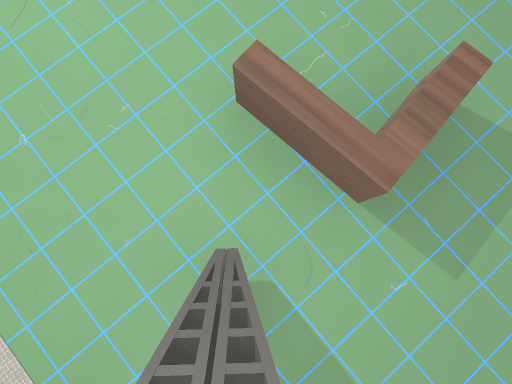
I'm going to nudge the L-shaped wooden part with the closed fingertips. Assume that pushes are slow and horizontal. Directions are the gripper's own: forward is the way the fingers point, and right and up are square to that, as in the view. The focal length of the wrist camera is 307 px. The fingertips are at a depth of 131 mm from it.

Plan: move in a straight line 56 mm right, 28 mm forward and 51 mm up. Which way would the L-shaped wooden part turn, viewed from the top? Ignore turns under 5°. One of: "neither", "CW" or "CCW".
neither

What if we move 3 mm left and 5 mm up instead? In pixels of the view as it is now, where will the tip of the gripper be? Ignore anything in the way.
(219, 252)

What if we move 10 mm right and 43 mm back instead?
(252, 341)

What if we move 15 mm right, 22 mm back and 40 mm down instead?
(266, 375)
